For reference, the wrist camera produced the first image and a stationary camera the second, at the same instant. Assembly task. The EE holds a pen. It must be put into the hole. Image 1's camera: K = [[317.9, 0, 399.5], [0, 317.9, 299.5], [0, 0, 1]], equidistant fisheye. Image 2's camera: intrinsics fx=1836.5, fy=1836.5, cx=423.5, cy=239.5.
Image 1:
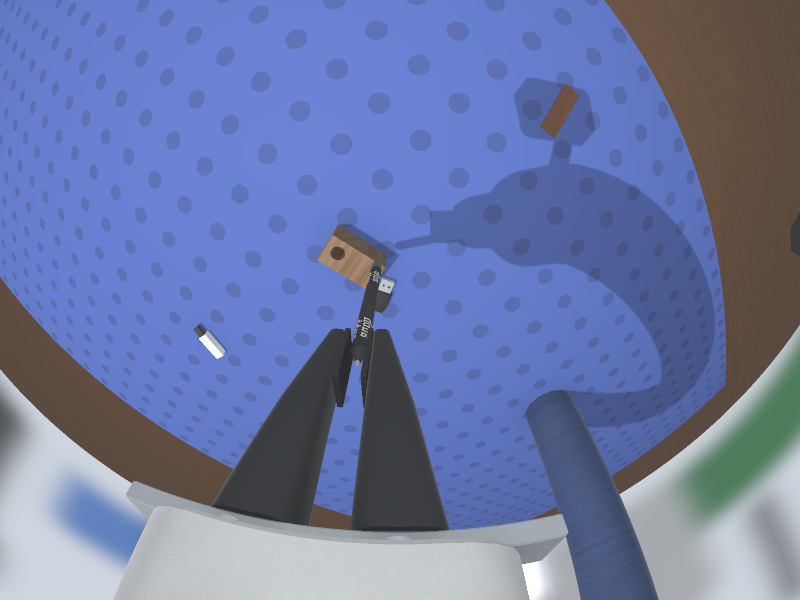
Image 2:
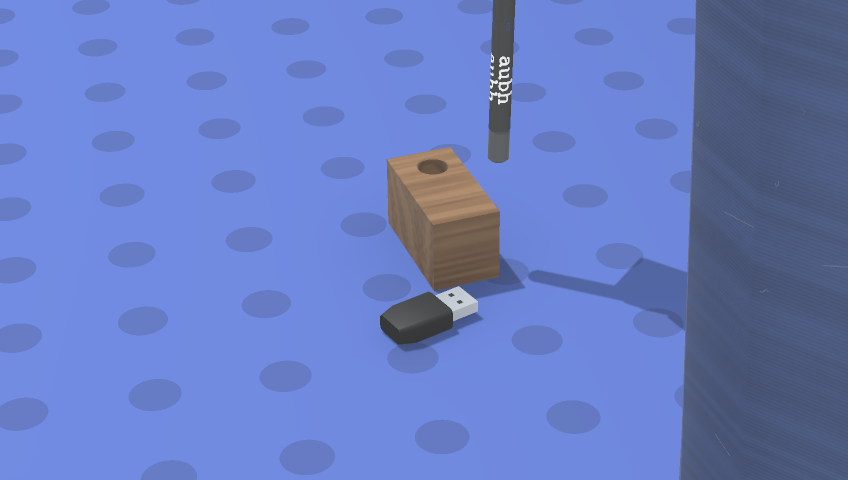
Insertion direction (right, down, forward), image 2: [0.01, 0.84, 0.54]
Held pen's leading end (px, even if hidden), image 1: [377, 265]
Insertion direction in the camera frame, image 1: [-0.04, -0.51, 0.86]
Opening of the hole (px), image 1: [337, 253]
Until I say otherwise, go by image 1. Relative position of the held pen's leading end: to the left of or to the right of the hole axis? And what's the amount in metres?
0.032 m right
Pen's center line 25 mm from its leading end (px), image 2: [500, 95]
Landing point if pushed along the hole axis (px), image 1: [377, 257]
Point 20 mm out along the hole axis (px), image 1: [334, 263]
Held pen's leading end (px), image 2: [498, 159]
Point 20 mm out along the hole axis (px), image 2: [432, 119]
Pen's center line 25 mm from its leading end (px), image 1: [374, 277]
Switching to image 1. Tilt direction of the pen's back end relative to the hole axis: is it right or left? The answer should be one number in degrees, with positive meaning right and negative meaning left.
-3
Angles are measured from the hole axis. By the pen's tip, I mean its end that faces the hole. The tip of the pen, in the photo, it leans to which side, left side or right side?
right
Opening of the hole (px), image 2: [432, 166]
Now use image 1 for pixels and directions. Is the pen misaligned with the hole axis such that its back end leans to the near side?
Yes
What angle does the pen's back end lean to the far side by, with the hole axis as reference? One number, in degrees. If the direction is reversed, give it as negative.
-5
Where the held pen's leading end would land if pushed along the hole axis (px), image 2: [497, 194]
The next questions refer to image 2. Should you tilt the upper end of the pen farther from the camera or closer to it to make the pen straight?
closer
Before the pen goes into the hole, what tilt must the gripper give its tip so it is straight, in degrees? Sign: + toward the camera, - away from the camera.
-6°
